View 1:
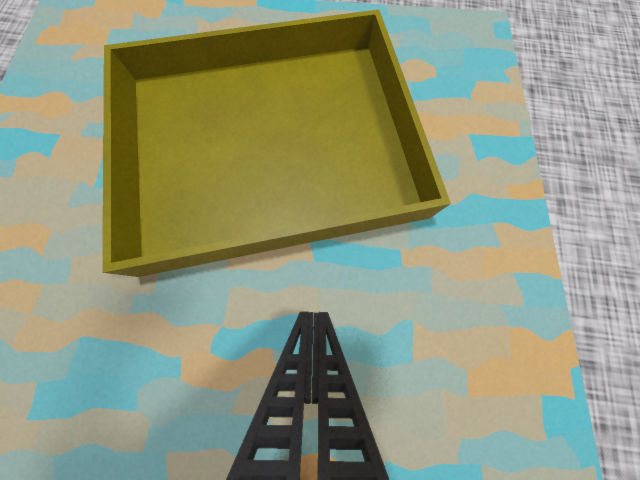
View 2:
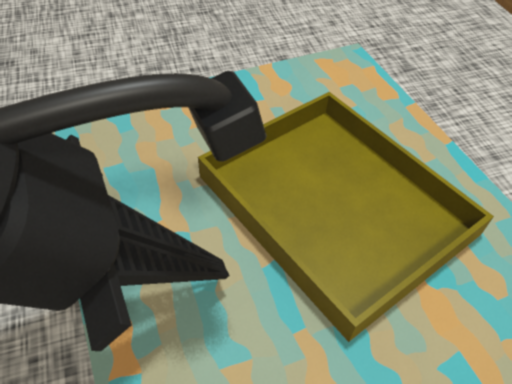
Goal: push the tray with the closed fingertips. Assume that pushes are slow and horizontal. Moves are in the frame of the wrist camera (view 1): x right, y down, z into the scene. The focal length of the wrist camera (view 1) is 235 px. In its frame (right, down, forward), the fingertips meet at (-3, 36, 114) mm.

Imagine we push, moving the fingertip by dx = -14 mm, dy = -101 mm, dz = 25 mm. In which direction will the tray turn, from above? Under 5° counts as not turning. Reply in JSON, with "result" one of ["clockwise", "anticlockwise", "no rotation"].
{"result": "anticlockwise"}

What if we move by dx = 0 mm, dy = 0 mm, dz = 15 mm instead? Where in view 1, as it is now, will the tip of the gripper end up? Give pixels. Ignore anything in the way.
(314, 306)

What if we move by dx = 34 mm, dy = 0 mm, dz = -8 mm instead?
(387, 320)
